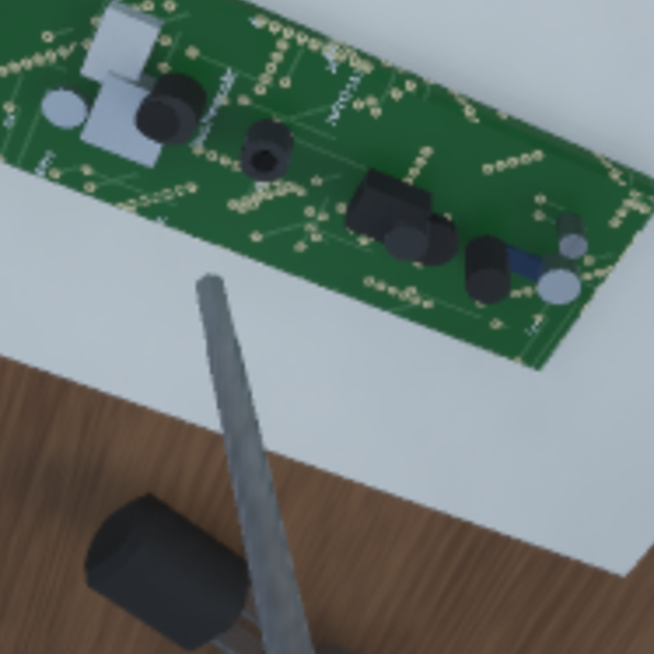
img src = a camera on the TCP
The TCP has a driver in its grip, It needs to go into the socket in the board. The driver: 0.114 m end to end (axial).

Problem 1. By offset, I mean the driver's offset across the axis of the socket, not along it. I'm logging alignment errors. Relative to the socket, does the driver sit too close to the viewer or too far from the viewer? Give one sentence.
It sits too far from the viewer.
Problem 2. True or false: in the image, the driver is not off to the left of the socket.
False
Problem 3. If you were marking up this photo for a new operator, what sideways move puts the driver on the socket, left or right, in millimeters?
Right, 2.1 mm
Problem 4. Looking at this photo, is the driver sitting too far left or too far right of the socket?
It's sitting too far left.
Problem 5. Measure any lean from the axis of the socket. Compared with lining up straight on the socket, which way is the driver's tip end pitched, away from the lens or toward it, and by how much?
Away from the lens, 7°
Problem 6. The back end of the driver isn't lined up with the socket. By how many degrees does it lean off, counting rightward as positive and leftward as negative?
+19°
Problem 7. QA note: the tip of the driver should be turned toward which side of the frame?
Right
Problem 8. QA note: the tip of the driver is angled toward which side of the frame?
Left
